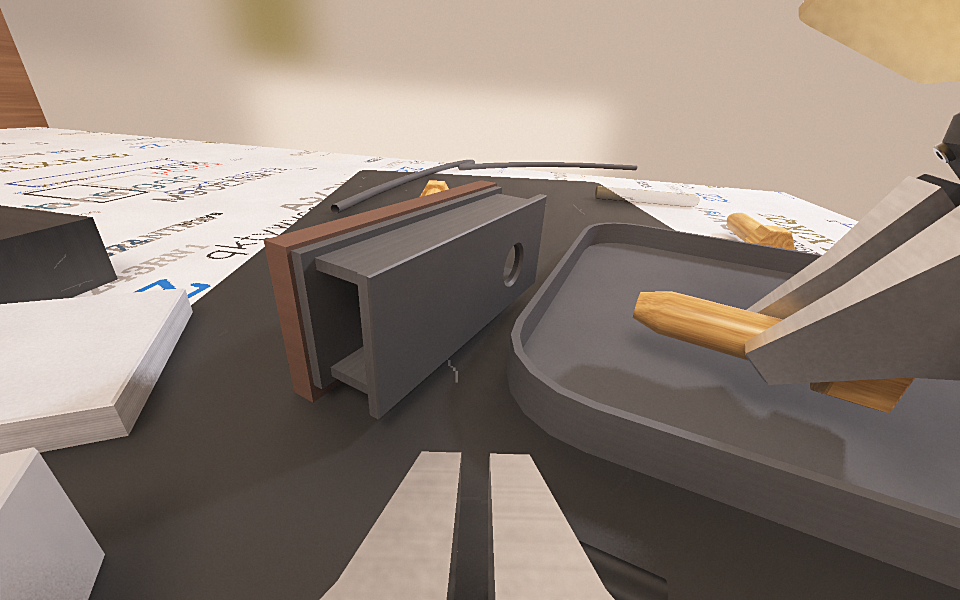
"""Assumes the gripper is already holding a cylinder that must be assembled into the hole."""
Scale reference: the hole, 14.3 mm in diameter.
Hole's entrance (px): (513, 264)
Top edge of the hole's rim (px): (519, 245)
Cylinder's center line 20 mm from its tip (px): (705, 324)
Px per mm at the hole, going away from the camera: 1.0
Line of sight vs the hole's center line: 69°
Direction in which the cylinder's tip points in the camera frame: [-0.87, -0.27, 0.42]
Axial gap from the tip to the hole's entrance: 44.0 mm
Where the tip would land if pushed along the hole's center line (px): (513, 271)
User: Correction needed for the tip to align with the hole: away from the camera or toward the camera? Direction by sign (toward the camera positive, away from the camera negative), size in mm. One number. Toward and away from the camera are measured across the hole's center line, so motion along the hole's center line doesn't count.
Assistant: +0.9
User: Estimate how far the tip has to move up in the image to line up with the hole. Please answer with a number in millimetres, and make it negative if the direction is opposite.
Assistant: +2.3
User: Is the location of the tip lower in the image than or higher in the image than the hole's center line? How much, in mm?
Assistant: Lower, 2.3 mm
